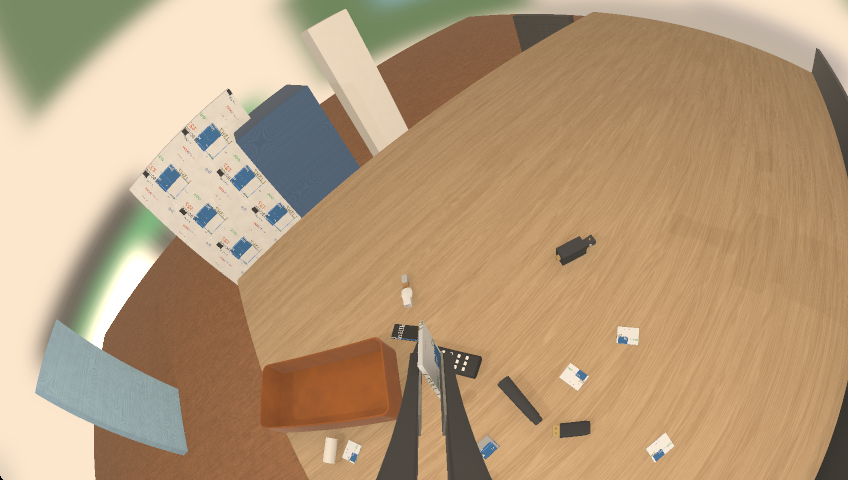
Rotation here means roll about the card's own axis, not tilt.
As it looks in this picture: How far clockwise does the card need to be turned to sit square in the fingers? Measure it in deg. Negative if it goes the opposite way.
24

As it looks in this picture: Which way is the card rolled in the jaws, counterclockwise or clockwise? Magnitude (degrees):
24° counterclockwise
